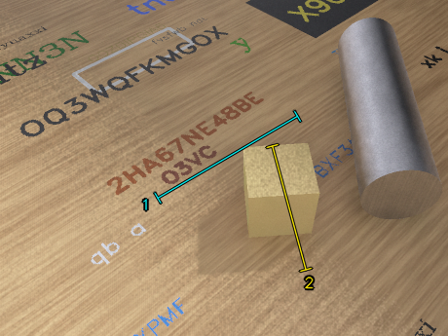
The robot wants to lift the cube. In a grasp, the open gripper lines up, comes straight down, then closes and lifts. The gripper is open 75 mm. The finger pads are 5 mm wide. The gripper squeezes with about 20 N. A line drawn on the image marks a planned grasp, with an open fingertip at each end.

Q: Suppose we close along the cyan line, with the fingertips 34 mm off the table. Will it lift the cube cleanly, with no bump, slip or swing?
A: No.
